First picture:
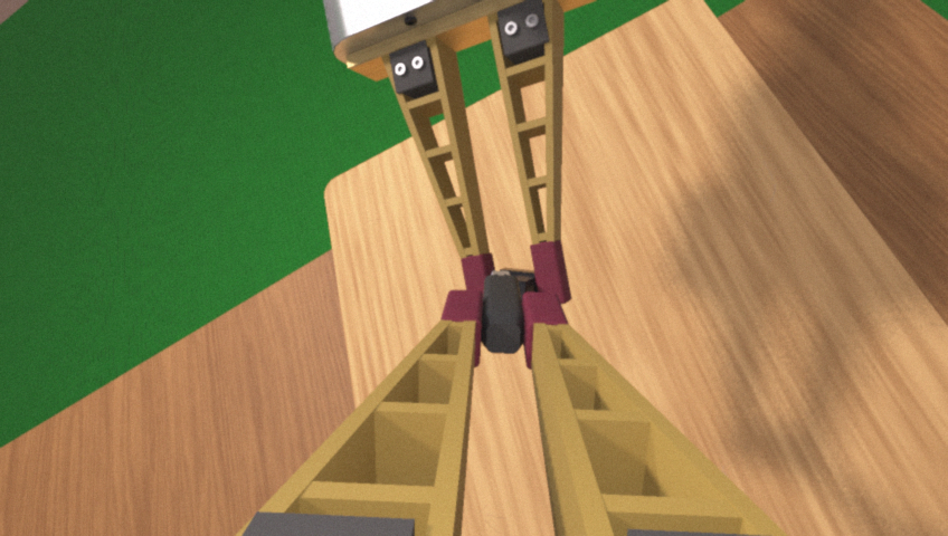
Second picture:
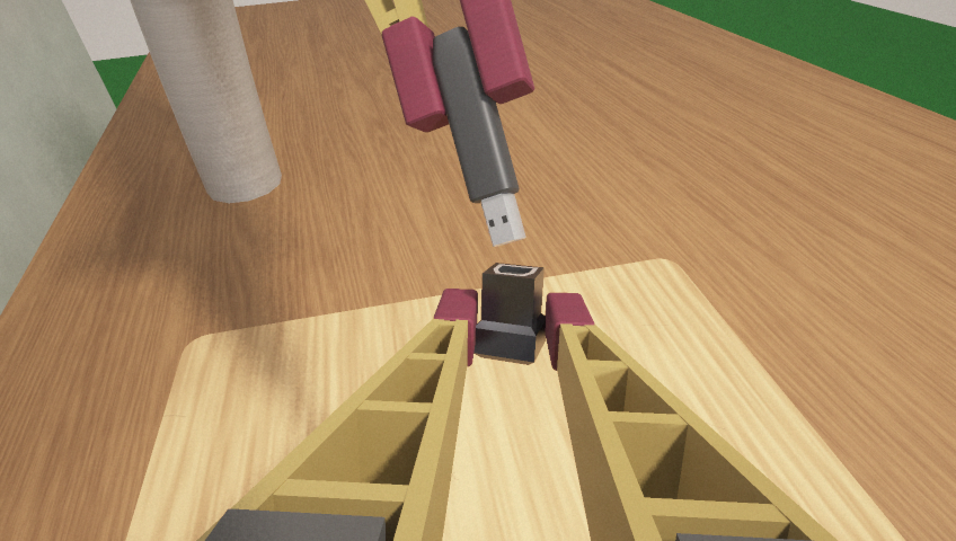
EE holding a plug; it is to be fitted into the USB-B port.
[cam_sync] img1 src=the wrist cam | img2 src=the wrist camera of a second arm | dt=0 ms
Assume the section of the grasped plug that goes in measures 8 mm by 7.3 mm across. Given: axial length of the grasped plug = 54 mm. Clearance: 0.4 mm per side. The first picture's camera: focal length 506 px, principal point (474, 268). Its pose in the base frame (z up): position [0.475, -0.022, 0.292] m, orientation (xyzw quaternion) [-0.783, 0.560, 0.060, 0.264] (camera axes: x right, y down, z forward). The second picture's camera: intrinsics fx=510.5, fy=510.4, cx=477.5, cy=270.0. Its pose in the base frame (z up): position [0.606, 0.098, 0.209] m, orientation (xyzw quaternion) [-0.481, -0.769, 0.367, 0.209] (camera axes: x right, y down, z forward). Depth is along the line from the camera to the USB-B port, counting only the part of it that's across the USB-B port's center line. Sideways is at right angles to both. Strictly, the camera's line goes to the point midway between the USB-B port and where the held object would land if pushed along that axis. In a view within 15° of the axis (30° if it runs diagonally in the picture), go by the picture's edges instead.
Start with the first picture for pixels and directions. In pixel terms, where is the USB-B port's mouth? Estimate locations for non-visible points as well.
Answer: (506, 296)
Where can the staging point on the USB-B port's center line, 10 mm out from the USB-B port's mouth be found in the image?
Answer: (497, 301)
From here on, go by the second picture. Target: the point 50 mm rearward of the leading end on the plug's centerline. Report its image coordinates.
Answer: (456, 51)
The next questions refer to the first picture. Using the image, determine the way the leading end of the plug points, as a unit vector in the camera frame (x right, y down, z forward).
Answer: [0.04, -0.26, 0.97]
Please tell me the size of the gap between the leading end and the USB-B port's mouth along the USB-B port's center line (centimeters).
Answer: 0.9 cm
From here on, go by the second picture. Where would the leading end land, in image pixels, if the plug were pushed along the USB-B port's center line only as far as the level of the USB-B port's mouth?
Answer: (506, 276)
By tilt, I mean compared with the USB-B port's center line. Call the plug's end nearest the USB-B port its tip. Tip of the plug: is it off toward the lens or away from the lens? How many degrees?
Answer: Toward the lens, 12.6°
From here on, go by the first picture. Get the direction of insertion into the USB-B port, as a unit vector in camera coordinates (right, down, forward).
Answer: [0.38, -0.10, 0.92]
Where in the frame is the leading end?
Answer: (500, 280)
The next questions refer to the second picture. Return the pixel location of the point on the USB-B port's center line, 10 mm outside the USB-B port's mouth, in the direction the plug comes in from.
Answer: (515, 233)
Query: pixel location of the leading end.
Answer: (508, 243)
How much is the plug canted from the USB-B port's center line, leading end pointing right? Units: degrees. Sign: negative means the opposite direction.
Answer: 17.9
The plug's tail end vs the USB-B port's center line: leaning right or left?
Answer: Left
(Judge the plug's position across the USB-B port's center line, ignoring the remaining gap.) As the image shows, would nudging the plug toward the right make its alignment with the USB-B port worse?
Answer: No
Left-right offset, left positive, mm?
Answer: 2 mm
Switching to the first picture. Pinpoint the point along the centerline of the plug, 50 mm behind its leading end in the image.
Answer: (502, 333)
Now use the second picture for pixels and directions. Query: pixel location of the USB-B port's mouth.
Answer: (514, 270)
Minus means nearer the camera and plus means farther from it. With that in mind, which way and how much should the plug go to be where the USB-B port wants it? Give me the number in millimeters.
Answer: +7 mm
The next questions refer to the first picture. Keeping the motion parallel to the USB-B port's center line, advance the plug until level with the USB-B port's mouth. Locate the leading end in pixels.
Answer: (508, 277)
